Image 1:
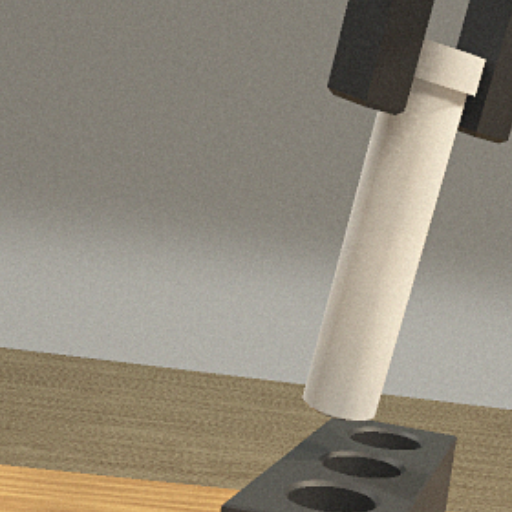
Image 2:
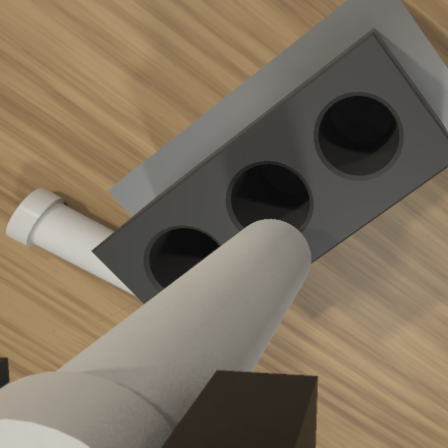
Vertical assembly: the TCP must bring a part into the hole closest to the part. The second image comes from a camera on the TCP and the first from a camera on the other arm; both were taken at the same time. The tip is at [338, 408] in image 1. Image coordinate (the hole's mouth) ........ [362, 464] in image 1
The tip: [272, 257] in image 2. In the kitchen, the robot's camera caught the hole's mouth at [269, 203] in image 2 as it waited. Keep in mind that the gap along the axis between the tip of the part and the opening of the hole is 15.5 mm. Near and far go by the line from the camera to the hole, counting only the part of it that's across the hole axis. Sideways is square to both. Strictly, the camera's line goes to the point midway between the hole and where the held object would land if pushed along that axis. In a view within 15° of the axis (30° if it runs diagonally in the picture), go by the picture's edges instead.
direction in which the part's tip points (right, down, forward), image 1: [-0.29, 0.91, 0.29]
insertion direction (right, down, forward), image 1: [-0.15, 0.96, 0.23]
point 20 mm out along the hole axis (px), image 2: [257, 225]
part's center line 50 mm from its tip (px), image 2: [219, 317]
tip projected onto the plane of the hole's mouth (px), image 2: [280, 238]
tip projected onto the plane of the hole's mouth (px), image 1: [332, 454]
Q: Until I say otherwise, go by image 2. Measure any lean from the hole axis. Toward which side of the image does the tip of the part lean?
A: Right
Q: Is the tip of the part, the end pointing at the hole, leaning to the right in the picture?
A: Yes
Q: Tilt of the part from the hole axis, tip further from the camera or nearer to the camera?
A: further
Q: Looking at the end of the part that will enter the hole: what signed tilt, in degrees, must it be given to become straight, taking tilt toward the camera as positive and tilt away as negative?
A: 6.4°
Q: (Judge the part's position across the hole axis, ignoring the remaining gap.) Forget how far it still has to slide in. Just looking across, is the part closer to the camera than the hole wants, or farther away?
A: farther away
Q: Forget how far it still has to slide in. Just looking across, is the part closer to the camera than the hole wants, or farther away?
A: farther away
